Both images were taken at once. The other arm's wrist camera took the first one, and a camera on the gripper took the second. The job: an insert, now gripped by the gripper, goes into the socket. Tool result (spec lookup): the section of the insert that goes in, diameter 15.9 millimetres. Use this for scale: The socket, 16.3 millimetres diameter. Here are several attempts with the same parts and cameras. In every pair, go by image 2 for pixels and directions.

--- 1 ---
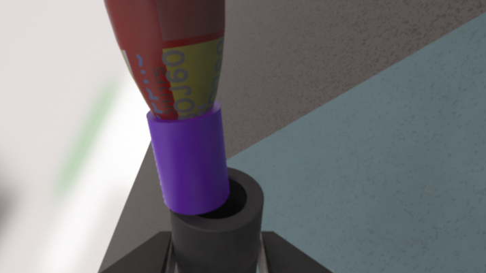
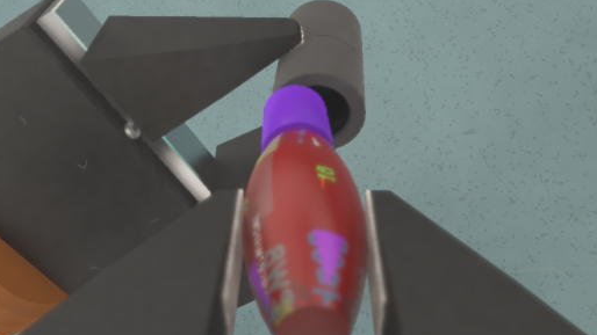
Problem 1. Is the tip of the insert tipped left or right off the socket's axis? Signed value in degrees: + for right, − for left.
-5.4
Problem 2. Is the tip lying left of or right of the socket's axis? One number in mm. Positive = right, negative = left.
-5.6
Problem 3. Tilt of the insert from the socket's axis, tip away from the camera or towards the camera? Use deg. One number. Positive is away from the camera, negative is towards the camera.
10.3
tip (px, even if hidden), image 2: [294, 113]

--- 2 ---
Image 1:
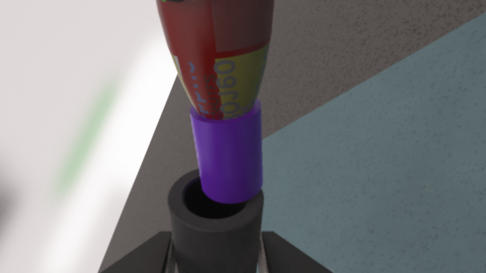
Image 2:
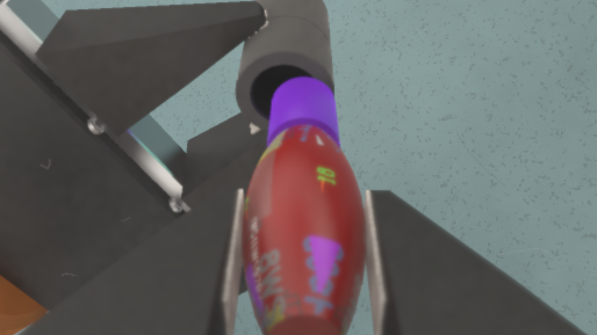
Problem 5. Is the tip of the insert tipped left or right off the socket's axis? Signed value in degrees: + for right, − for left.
0.0
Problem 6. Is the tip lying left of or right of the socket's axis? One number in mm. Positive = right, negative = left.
4.7
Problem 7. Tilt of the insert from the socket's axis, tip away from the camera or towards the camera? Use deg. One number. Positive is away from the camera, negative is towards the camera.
6.1
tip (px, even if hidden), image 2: [303, 104]

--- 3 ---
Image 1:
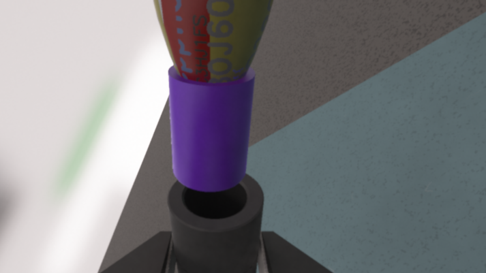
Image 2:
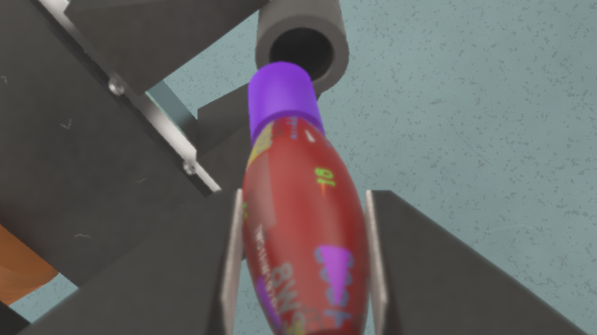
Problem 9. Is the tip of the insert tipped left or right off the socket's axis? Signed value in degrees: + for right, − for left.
-5.4
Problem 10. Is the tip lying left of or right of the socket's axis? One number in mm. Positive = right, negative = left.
-5.7
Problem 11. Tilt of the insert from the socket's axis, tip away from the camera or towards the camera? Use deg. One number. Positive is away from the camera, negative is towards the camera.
0.3
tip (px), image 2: [279, 89]

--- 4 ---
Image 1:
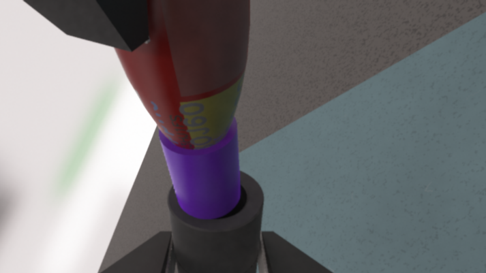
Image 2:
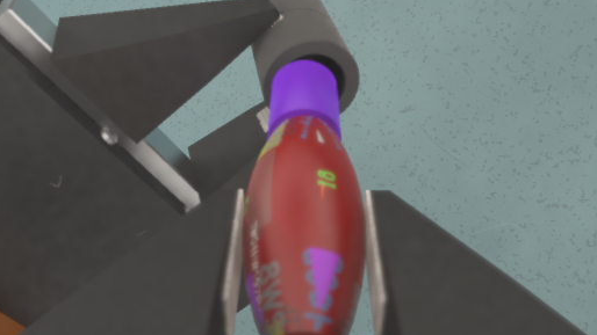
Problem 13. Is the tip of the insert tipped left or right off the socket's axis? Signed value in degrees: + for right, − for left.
10.3
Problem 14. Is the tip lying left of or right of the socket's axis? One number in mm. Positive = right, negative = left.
-1.8
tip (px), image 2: [304, 87]

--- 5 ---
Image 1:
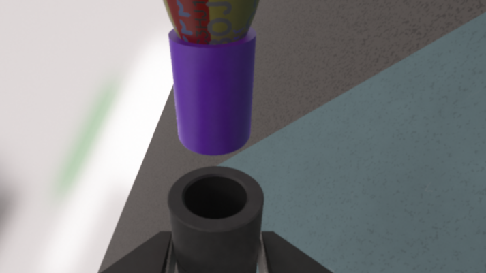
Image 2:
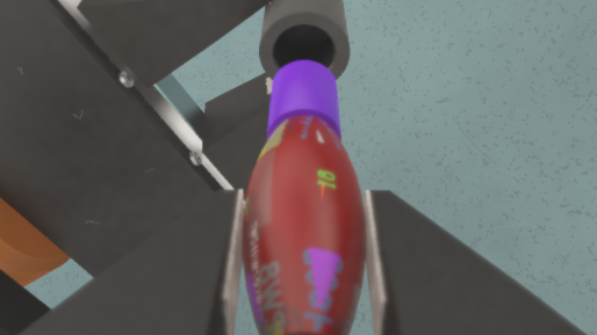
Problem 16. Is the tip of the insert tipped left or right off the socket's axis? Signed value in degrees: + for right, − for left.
0.0
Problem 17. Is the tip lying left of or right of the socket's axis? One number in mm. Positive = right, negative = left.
0.0
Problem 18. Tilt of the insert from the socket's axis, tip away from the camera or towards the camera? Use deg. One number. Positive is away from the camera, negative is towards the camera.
0.0
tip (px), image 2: [304, 87]
